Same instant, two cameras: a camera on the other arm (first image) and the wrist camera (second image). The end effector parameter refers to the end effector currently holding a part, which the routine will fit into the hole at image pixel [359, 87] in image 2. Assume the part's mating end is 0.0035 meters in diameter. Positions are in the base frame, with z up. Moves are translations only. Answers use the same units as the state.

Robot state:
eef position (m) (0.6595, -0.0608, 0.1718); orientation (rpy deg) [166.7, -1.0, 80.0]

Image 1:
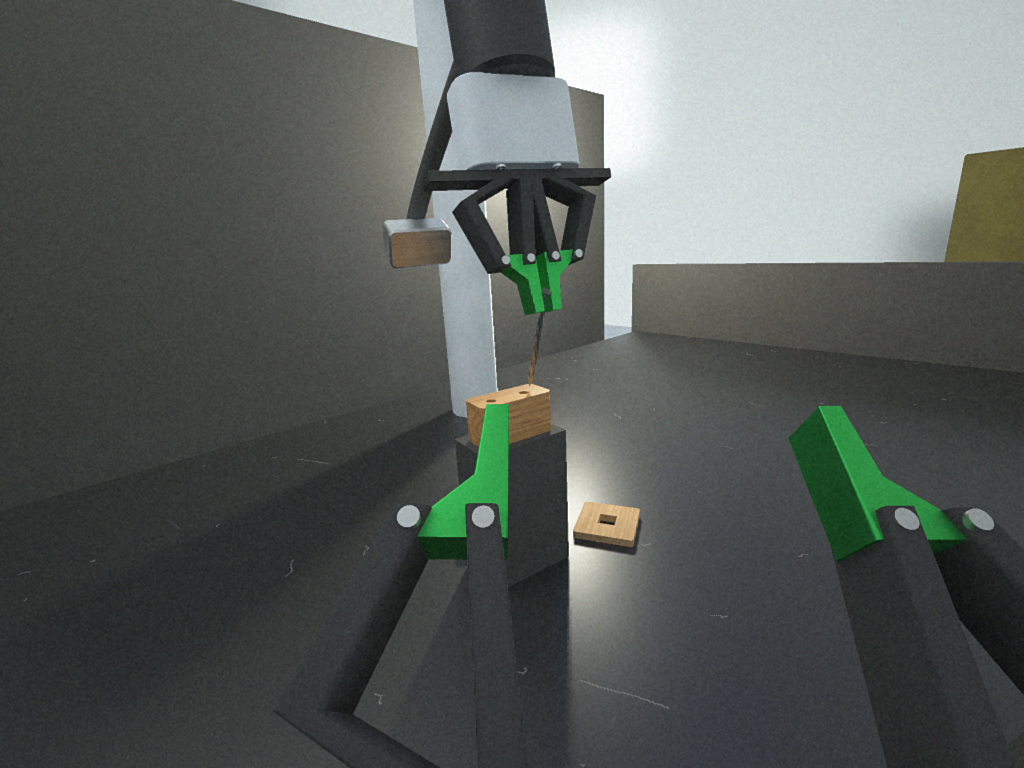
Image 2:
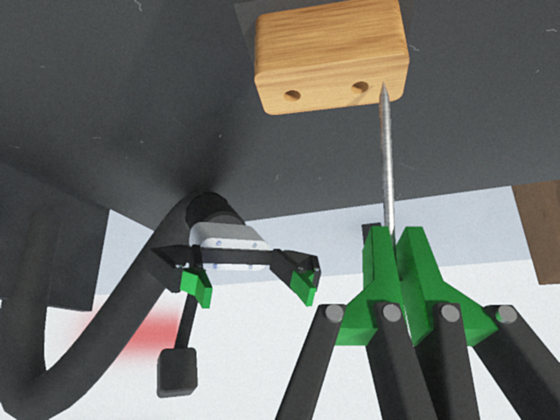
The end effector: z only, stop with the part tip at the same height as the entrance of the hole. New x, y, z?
(0.6595, -0.0608, 0.1698)
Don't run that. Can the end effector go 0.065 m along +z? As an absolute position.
(0.6595, -0.0608, 0.2368)
